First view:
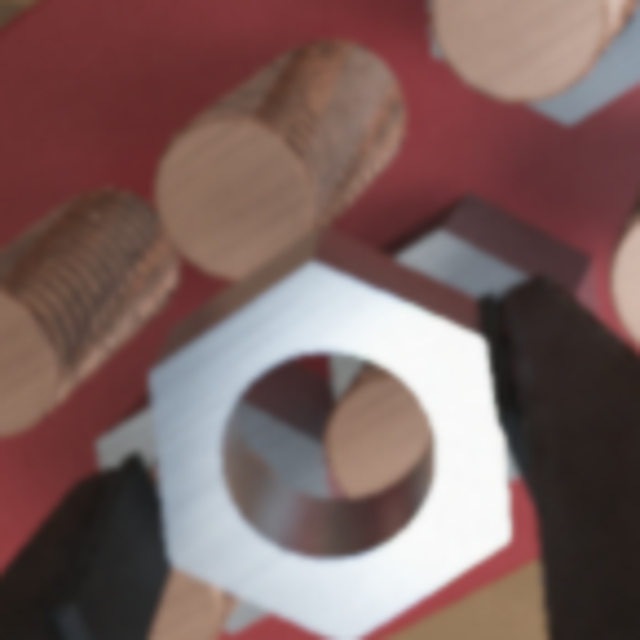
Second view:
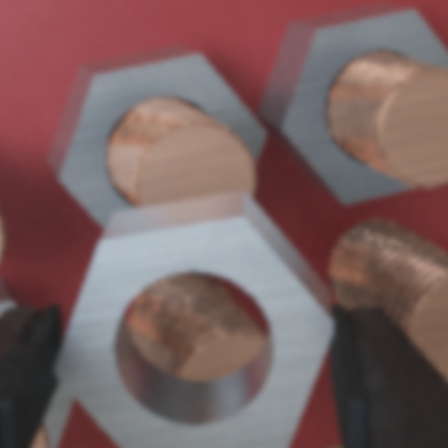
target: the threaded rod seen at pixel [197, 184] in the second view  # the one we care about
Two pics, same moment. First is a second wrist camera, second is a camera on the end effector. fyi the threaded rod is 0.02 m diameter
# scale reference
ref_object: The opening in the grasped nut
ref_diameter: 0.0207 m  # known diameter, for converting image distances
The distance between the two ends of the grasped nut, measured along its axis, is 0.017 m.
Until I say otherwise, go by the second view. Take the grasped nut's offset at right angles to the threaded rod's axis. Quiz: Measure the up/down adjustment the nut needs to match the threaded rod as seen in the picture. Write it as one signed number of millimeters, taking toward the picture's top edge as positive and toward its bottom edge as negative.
+13.9 mm

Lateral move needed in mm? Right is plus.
4.5 mm

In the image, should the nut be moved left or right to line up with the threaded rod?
Right

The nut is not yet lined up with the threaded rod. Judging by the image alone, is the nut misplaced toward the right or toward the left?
Toward the left

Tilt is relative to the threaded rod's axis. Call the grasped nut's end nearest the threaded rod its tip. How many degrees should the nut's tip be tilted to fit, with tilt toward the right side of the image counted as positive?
-15.6°

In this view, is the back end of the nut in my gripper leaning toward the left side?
Yes
